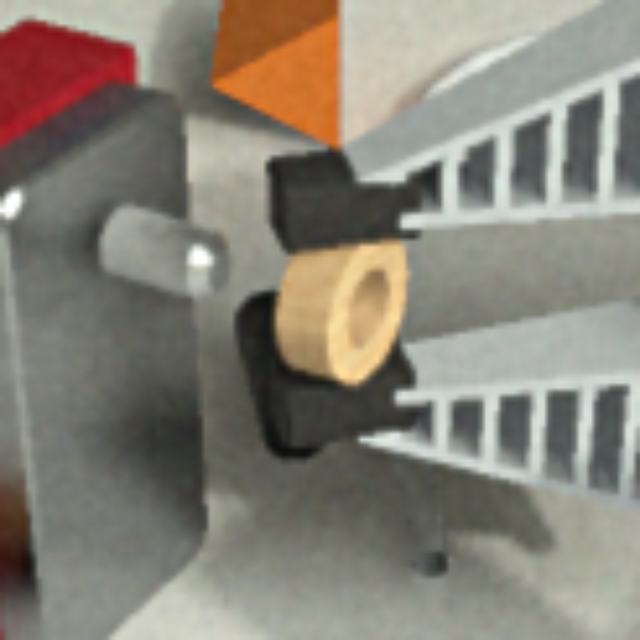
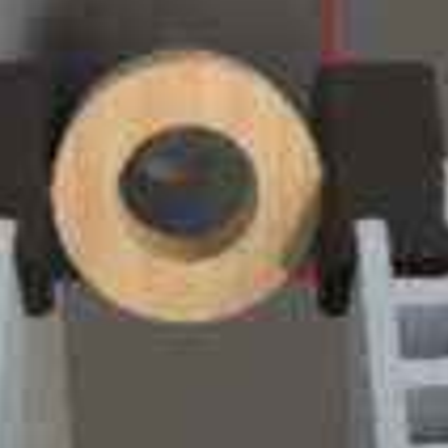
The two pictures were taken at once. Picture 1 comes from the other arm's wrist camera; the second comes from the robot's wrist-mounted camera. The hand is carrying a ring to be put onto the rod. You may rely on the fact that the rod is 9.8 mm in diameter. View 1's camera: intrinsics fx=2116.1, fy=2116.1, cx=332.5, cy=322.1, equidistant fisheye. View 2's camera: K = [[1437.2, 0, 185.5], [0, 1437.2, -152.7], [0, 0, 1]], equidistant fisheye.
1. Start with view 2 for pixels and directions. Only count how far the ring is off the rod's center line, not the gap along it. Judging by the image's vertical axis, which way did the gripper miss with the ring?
Down
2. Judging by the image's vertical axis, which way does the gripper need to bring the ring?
Up
